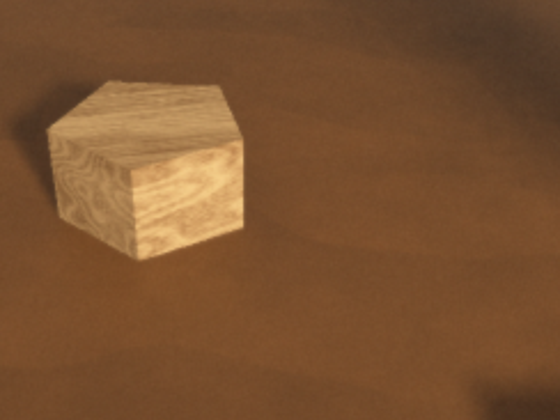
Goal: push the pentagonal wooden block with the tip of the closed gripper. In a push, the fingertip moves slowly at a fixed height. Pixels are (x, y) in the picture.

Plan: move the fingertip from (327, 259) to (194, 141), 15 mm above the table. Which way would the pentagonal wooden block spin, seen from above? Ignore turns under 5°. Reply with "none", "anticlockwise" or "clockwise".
anticlockwise
